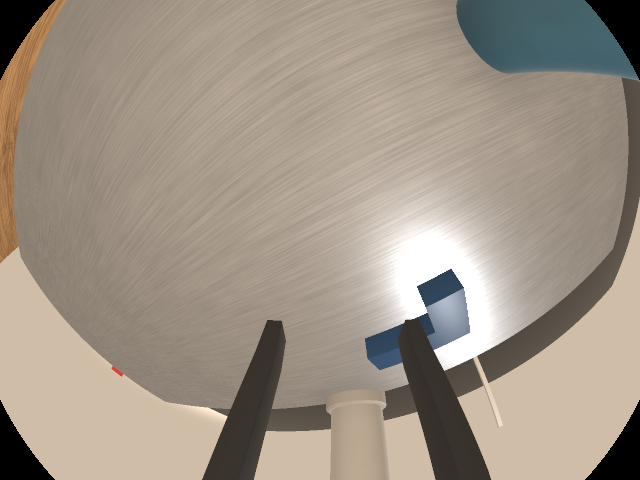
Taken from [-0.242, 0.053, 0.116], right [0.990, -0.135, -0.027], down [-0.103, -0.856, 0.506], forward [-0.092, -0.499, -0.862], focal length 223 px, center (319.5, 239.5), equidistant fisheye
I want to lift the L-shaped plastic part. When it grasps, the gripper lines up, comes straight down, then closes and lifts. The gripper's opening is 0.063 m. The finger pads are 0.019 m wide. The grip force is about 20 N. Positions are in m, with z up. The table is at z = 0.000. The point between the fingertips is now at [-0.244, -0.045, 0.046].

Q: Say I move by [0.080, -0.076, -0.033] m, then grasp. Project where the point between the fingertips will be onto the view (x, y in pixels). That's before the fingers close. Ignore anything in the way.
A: [433, 338]

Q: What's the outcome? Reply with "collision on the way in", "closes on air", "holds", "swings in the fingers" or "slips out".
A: collision on the way in
